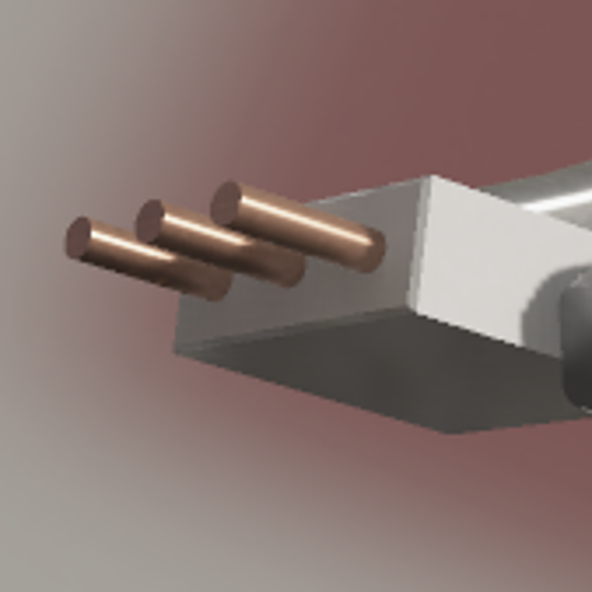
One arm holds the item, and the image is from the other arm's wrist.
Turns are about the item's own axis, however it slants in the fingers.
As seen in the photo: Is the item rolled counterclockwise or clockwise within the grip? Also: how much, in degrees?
Counterclockwise, 12°
